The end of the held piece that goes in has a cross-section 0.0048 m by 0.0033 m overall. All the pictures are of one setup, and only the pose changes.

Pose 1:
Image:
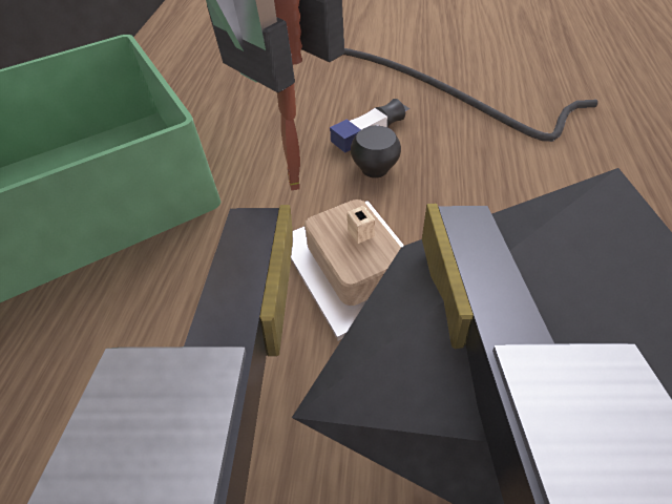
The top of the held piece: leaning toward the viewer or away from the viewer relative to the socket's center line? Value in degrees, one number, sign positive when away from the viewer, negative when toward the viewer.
-5

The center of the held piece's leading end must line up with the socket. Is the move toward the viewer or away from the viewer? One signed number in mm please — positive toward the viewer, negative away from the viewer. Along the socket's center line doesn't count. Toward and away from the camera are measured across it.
-1.6

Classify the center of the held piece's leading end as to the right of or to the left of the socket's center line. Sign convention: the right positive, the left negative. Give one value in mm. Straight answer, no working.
-25.0
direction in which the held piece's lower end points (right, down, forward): [-0.02, 0.56, 0.83]

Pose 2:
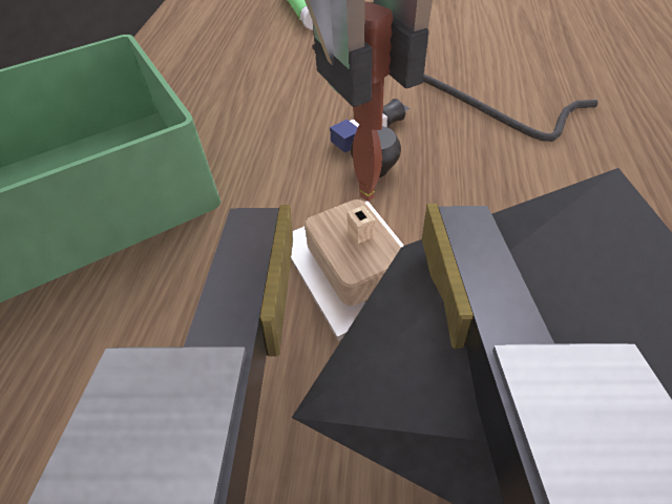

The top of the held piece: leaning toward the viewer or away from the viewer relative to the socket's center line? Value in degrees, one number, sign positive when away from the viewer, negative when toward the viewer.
0

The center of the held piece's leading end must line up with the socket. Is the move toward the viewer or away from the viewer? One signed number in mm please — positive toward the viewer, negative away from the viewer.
0.9

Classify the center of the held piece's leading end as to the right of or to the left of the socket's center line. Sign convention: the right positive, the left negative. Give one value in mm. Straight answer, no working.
2.3
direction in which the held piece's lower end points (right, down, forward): [0.05, 0.62, 0.79]

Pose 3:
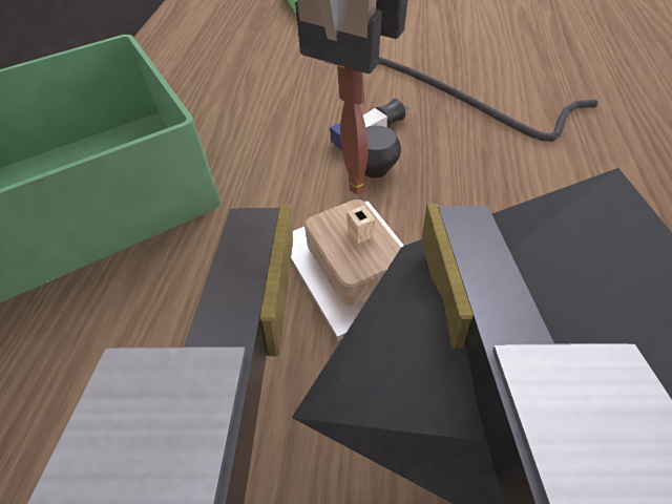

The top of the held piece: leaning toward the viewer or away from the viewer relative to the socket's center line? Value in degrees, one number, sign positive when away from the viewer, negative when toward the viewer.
14

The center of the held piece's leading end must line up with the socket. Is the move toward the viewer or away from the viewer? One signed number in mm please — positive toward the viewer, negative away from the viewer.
-2.7

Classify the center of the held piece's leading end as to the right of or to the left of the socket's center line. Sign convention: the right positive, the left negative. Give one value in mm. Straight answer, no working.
-1.6
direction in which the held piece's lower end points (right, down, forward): [0.08, 0.79, 0.61]

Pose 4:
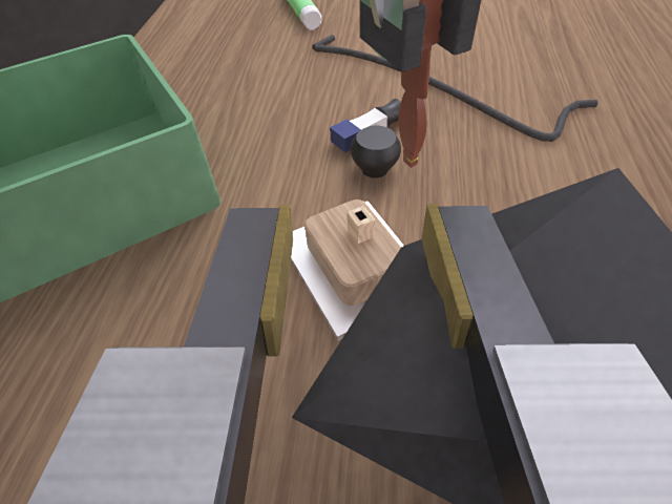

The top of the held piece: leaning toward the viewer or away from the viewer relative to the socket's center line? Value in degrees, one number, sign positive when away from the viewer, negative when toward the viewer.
-8

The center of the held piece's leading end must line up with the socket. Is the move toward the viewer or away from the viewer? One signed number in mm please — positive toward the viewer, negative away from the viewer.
12.6

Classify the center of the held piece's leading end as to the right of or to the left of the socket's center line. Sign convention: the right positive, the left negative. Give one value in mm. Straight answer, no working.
18.3
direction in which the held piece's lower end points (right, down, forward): [0.11, 0.51, 0.85]

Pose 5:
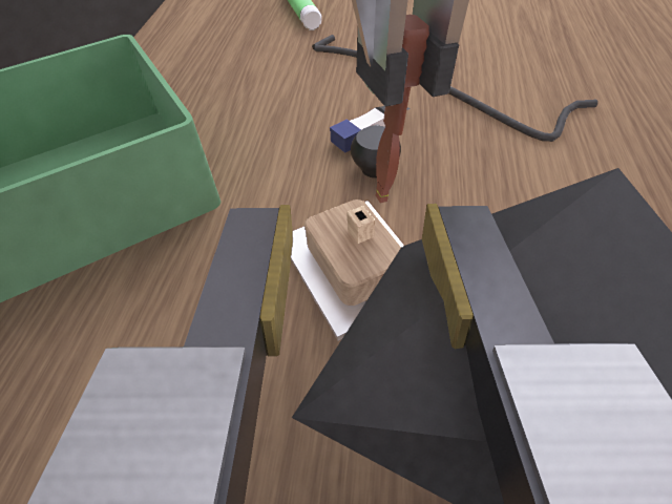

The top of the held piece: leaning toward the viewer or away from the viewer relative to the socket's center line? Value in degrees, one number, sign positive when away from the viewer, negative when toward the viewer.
3

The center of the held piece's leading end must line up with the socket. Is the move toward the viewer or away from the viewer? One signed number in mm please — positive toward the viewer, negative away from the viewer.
7.6

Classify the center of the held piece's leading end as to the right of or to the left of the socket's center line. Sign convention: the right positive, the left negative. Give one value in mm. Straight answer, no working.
8.2
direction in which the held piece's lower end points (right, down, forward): [-0.04, 0.65, 0.76]

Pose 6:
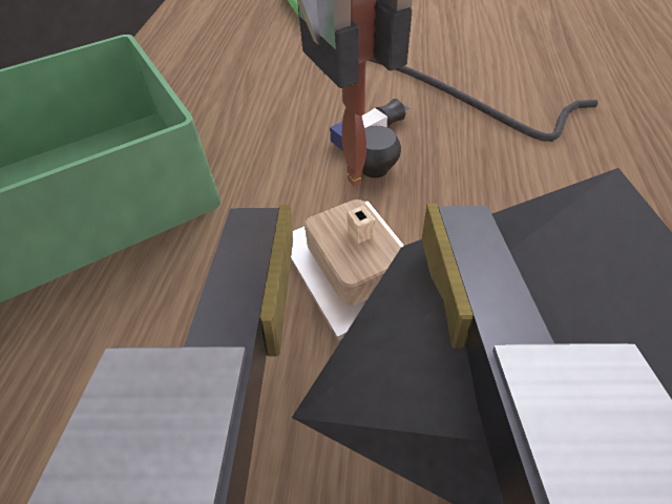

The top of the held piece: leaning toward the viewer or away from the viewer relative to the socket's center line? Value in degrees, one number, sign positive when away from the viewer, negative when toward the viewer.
-2

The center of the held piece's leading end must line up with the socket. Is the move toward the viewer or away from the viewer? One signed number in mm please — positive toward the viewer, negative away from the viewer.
3.7

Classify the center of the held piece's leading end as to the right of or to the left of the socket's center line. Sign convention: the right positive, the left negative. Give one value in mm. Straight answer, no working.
-2.6
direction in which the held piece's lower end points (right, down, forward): [0.04, 0.59, 0.81]

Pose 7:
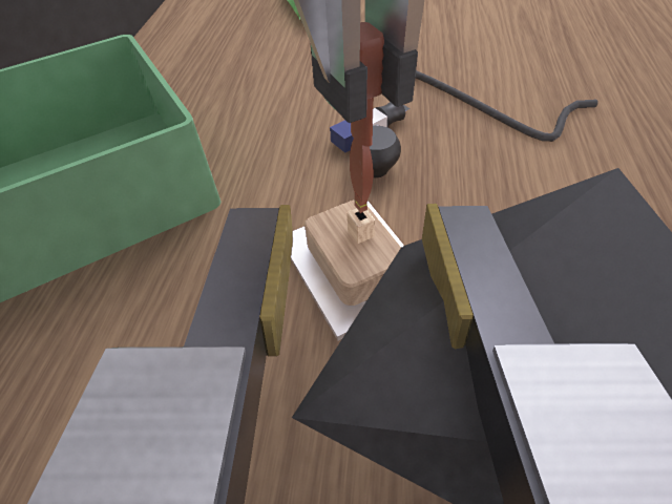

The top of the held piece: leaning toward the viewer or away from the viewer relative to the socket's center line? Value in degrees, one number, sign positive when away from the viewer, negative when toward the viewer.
0

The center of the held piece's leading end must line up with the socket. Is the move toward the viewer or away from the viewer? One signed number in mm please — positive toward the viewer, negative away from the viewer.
0.0

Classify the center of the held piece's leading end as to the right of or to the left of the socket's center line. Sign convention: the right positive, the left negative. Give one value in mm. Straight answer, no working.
0.0
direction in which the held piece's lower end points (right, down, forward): [0.04, 0.62, 0.78]

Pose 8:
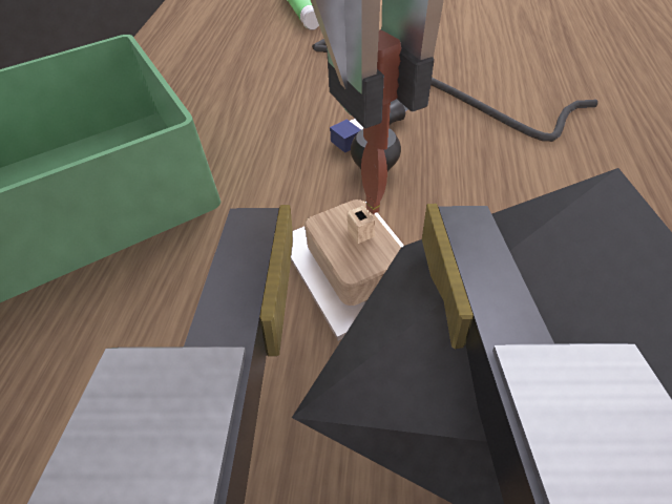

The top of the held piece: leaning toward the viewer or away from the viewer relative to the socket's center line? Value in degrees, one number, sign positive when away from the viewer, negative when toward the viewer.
0

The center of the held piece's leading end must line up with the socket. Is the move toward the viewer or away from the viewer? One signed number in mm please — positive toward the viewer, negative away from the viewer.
2.1

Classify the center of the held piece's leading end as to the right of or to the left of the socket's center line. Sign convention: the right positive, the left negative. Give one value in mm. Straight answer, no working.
4.8
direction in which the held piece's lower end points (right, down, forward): [0.04, 0.62, 0.78]
